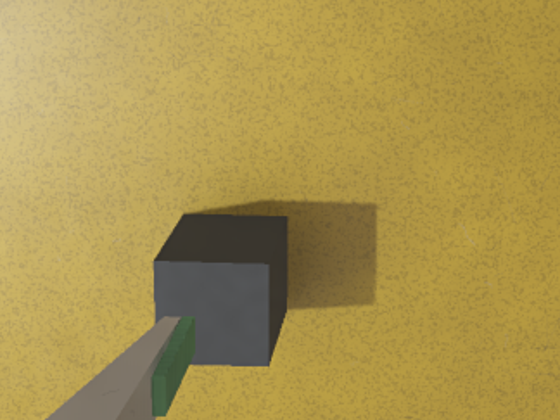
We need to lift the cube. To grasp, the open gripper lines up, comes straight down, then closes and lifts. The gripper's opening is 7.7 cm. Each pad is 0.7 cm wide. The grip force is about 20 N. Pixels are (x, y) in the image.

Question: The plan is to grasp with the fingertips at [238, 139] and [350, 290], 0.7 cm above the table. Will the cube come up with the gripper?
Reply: No.
